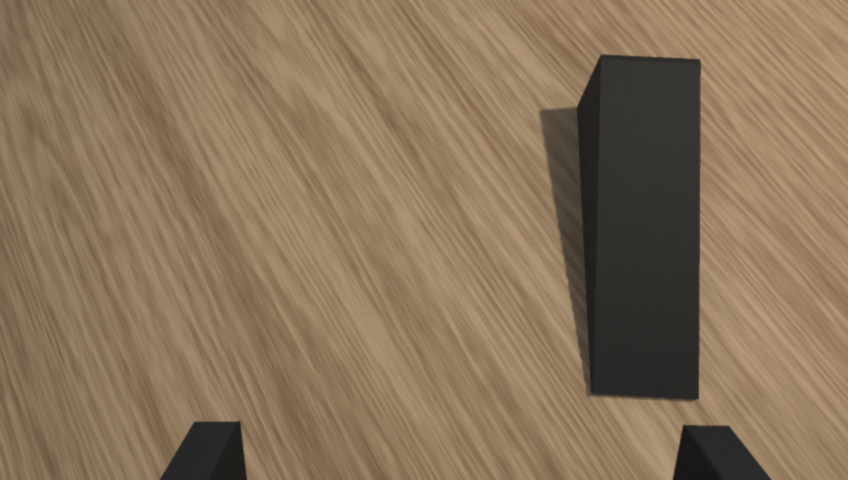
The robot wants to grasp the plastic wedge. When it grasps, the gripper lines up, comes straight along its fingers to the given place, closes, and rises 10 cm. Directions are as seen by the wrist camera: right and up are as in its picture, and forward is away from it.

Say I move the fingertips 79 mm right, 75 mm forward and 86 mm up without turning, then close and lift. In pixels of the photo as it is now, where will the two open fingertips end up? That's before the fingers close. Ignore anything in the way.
(522, 149) and (799, 151)

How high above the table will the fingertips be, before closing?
20 mm

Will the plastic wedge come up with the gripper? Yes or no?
Yes
